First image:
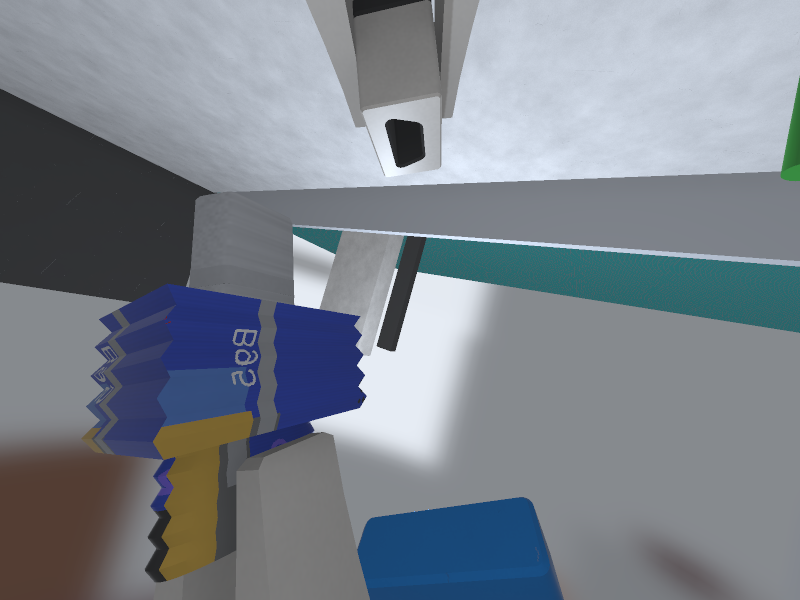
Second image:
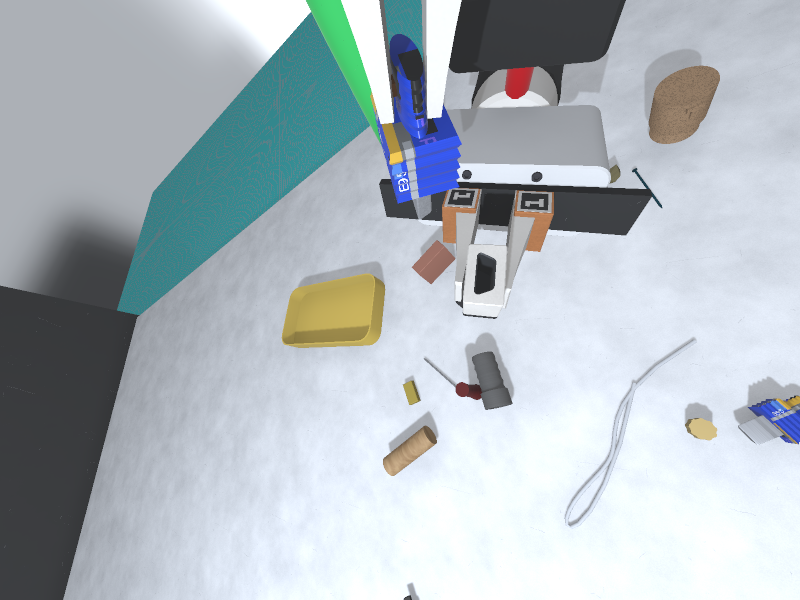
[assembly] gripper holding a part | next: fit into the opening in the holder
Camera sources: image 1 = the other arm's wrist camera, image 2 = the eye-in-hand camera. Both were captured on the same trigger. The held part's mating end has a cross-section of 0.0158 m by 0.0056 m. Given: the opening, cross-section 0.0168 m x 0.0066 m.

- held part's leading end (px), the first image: (255, 212)
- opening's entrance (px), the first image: (407, 144)
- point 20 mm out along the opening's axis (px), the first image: (415, 229)
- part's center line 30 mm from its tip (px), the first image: (252, 397)
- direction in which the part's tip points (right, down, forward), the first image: [-0.11, -0.96, 0.24]
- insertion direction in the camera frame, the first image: [-0.09, -0.99, 0.09]
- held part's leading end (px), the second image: (421, 202)
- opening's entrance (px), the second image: (485, 273)
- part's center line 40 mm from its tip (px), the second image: (408, 86)
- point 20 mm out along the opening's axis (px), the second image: (490, 251)
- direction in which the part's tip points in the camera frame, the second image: [0.14, 0.40, 0.90]
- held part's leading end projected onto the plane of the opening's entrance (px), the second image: (427, 229)
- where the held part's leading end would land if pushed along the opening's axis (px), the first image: (250, 104)

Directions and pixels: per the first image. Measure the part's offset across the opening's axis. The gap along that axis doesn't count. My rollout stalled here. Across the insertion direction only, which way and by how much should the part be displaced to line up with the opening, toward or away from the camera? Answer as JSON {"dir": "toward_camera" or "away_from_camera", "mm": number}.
{"dir": "away_from_camera", "mm": 10}

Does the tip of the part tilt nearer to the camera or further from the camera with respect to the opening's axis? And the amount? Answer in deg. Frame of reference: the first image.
further, 9°

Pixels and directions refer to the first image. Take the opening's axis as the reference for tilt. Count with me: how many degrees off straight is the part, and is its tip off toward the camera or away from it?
9 degrees, away from the camera.

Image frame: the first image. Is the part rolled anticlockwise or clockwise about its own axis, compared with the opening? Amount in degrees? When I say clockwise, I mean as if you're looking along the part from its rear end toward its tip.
anticlockwise, 22°

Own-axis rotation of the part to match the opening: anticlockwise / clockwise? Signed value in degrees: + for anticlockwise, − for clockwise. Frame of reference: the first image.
-22
